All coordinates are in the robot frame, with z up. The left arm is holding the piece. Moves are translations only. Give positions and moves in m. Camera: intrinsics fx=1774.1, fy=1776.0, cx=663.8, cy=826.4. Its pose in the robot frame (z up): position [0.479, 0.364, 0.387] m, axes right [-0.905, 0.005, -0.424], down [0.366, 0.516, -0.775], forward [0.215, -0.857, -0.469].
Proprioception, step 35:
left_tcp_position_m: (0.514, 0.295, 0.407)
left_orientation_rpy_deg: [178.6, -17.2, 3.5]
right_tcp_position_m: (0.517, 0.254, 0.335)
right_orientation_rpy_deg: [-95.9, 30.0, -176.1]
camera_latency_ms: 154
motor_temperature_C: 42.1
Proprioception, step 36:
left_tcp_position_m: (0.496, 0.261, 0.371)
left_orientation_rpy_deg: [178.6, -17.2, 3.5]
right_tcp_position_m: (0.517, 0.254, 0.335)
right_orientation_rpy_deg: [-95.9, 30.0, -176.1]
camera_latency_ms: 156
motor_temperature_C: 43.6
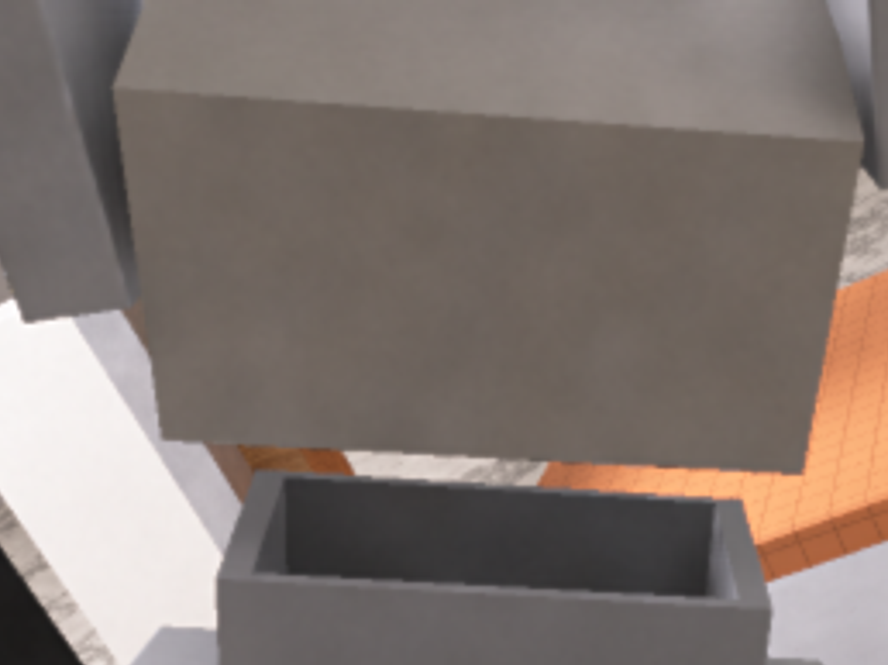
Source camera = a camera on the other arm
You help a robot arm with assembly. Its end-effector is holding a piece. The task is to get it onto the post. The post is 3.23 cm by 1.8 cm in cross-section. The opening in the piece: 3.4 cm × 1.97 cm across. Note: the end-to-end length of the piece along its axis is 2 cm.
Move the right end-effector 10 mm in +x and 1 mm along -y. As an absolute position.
(0.527, 0.253, 0.335)
